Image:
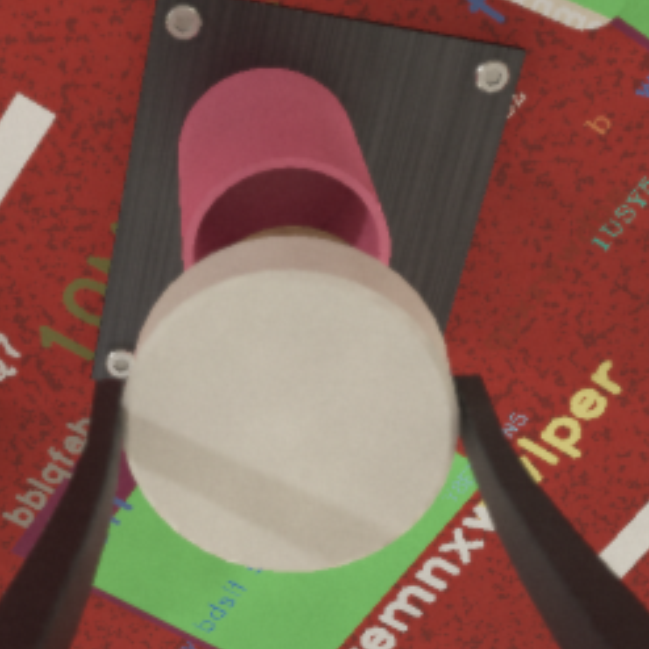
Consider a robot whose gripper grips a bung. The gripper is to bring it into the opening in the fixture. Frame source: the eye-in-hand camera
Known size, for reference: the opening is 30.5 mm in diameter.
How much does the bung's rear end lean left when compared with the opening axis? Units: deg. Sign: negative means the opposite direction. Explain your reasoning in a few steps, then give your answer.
Leading end at [292, 311]
30 mm back along its center line: [289, 400]
If it were straight, that would be at [312, 417]
The difference has a component of 19.4 px left
At about 7.73 px/mm, that's 19.4 / 7.73 = 2.5 mm
Its rear end leans asin(2.5 / 30) = 5° that way, so its leading end points right
Answer: +5

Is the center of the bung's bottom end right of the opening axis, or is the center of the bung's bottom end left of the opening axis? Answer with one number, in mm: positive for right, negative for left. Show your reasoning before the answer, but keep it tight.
Leading end at [292, 311], opening at [286, 255]
Gap along the axis ≈ 21.5 mm
Pushed straight in, it lands at [281, 251]
Its miss has a component of 4.8 px left
Scale that way ≈ 6.19 px/mm
Offset = 4.8 / 6.19 = 0.8 mm
Answer: -0.8

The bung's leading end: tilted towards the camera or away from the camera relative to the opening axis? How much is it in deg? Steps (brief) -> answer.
Leading end at [292, 311]
30 mm back along its center line: [289, 400]
If it were straight, that would be at [312, 417]
The difference has a component of 20.0 px towards the camera
At about 6.61 px/mm, that's 20.0 / 6.61 = 3.0 mm
Its rear end leans asin(3.0 / 30) = 6° that way, so its leading end points away from the camera
Answer: away, 6°

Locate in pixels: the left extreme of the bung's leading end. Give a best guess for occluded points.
[204, 326]

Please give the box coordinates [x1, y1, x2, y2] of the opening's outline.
[192, 167, 379, 337]

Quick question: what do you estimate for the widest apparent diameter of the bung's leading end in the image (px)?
181 px

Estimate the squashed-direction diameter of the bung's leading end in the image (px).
166 px

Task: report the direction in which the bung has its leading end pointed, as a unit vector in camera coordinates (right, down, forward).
[0.06, -0.37, 0.93]

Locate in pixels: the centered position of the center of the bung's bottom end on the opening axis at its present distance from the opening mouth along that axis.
[298, 315]
